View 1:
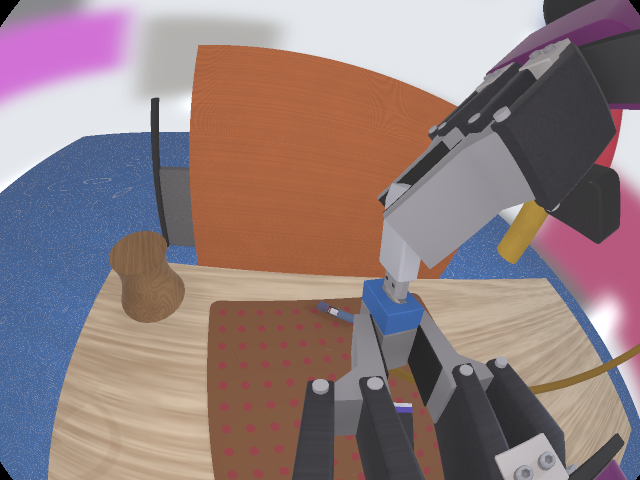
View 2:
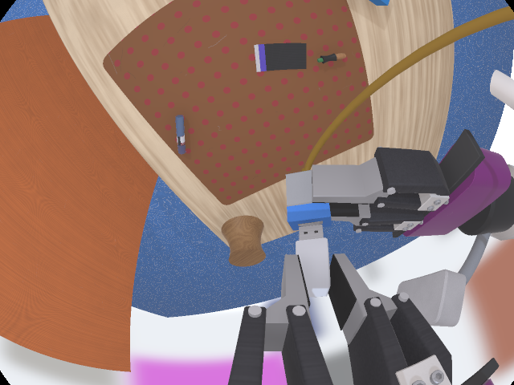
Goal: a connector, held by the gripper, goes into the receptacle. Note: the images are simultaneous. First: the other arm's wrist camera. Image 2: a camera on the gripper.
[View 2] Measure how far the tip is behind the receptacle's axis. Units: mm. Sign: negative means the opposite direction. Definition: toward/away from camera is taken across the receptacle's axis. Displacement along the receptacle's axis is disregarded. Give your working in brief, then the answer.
View 2: tip at (310, 226), receptacle at (310, 224)
View 1: tip at (393, 289), receptacle at (392, 293)
Let g be the gap along the axis, d the offset away from view 2's camera, and s the offset to the right in view 2
s ≈ 0.0 mm
In view 2 it looks 1.6 mm out along the axis: 0.93 g + 0.37 d = 1.6
In view 1 it looks 0.0 mm across the axis (right is positive): -0.9 d + 0.44 s = 0.0
Solving: g = 1.7 mm, d = 0.0 mm
=> 0.0
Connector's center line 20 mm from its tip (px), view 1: (400, 244)
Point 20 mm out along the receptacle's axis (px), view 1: (400, 248)
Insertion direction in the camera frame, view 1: [-0.02, 0.92, 0.39]
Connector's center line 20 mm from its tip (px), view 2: (312, 259)
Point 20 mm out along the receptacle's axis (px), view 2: (312, 256)
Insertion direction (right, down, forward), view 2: [0.04, -0.86, 0.51]
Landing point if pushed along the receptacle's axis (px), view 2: (310, 224)
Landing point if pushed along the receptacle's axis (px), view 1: (392, 293)
